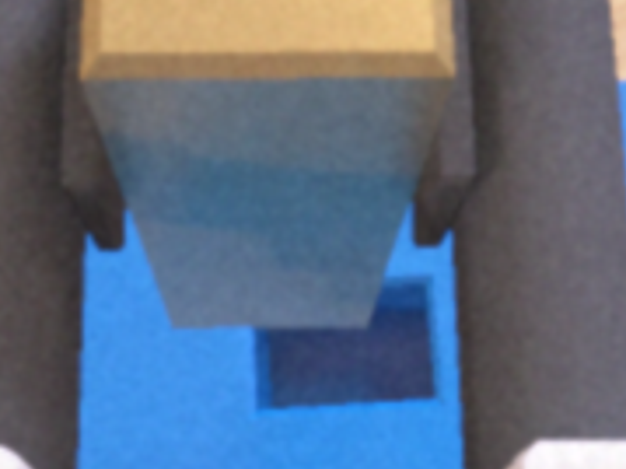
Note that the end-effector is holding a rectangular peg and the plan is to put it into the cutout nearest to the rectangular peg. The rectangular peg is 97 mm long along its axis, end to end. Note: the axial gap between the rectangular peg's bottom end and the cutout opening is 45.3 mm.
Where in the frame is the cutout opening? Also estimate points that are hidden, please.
[341, 345]

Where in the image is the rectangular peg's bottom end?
[269, 271]

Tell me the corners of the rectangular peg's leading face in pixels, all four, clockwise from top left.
[184, 227], [352, 225], [355, 317], [183, 318]

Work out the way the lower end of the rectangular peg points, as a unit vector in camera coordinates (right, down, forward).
[0.00, 0.39, 0.92]

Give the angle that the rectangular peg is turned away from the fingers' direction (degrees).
90

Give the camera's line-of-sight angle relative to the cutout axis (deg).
9

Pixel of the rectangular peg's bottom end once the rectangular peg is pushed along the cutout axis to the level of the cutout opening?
[301, 332]

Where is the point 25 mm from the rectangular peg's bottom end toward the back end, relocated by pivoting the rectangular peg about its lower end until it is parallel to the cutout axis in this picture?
[244, 225]

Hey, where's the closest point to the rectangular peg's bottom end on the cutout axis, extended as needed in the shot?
[318, 287]

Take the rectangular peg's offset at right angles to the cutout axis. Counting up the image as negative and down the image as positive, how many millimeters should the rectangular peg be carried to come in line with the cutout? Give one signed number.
+1.8 mm

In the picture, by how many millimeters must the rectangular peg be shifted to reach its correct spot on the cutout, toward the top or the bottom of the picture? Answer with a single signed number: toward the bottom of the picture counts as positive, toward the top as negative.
+1.8 mm

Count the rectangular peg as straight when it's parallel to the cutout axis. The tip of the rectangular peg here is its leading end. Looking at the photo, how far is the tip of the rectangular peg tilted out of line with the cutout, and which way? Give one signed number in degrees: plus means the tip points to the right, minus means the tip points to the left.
-6°

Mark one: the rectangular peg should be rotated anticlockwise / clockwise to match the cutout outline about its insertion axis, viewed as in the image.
anticlockwise

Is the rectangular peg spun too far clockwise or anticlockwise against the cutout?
clockwise
